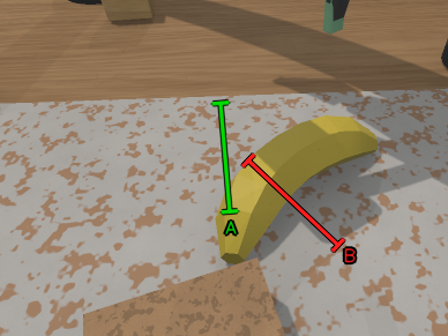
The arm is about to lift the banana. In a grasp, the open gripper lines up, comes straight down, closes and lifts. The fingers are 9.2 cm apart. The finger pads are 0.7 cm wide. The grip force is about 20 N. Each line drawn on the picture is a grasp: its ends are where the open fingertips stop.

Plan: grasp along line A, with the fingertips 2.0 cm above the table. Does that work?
No.
